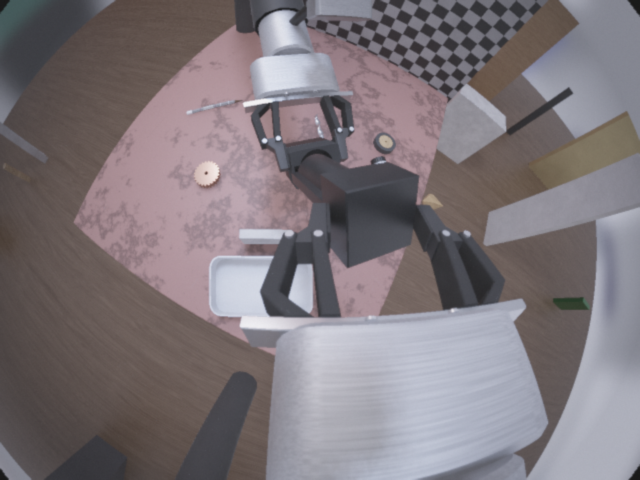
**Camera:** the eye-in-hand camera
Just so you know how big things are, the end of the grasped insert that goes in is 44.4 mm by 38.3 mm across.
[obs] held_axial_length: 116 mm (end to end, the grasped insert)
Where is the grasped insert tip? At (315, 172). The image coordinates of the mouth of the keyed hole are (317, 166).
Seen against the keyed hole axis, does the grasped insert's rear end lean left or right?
Right
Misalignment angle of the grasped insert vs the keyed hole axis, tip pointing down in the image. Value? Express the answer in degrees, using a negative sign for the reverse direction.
0
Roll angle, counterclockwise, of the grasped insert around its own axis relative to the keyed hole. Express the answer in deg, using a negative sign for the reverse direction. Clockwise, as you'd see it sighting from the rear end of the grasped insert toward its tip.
-2
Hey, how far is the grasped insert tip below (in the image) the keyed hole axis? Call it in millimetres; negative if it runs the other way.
0.1
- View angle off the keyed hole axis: 23 degrees
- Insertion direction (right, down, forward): [-0.32, -0.50, 0.80]
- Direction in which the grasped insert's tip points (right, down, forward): [-0.38, -0.50, 0.78]
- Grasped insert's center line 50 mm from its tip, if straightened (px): (334, 187)
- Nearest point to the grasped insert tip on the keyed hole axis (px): (324, 171)
